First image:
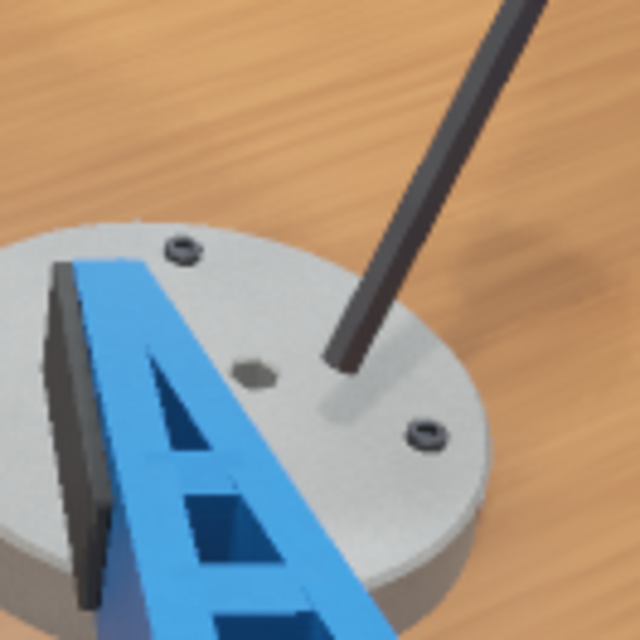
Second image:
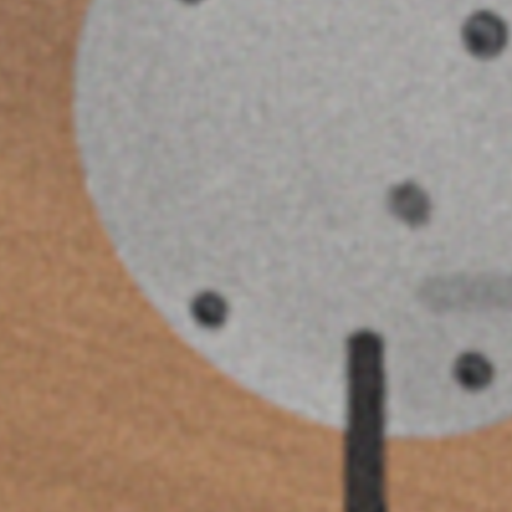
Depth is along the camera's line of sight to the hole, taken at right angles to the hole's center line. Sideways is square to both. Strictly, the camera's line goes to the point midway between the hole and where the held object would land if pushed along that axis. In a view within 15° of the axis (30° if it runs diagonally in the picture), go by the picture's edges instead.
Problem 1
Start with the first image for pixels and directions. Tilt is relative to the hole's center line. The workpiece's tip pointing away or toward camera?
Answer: toward
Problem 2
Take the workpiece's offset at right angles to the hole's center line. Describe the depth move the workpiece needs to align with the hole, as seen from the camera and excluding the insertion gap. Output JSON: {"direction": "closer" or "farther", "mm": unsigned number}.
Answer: {"direction": "farther", "mm": 9.0}
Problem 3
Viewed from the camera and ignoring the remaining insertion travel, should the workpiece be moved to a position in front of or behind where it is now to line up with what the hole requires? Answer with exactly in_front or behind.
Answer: behind
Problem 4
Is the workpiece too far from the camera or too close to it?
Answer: Too close to the camera, by 9.0 mm.
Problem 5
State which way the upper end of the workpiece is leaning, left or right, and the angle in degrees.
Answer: Right, 15 degrees
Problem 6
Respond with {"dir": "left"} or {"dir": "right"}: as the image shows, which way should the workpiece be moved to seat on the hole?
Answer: {"dir": "left"}
